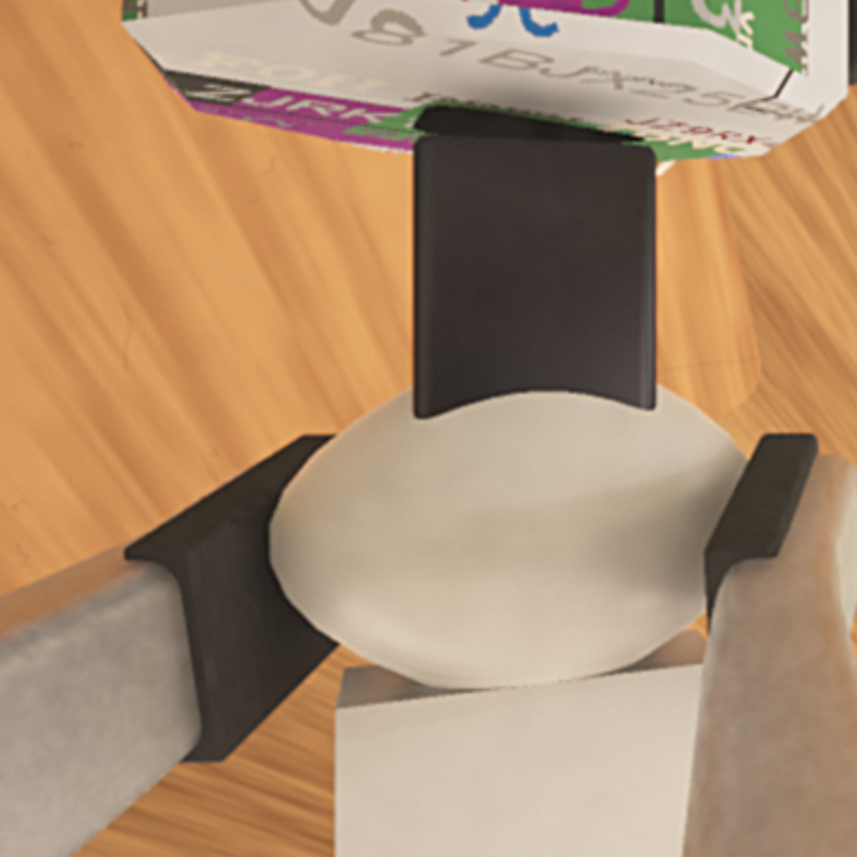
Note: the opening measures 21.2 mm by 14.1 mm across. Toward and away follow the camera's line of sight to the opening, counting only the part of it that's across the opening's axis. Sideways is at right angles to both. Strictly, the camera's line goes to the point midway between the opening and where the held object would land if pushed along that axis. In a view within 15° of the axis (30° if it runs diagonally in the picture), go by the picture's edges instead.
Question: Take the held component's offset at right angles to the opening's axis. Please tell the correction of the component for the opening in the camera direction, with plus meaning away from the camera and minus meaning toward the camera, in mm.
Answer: +13.5 mm

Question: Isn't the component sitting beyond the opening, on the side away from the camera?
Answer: No

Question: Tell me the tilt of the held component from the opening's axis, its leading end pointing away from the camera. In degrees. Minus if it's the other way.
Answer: -5.0

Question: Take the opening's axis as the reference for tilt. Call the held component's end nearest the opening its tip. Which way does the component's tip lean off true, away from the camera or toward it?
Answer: Toward

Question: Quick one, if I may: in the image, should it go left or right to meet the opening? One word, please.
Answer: left

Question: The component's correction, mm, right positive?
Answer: -1.5 mm

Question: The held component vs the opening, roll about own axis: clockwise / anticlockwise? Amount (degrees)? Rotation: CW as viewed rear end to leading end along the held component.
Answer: anticlockwise, 23.7°

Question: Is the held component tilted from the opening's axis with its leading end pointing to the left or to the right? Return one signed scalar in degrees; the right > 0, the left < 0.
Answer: -1.4
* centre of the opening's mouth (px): [517, 131]
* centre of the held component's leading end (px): [534, 146]
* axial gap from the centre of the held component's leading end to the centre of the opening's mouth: 3.6 mm
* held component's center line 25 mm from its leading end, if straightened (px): [527, 441]
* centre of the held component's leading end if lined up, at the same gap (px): [516, 170]
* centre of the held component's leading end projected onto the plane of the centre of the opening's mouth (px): [535, 103]
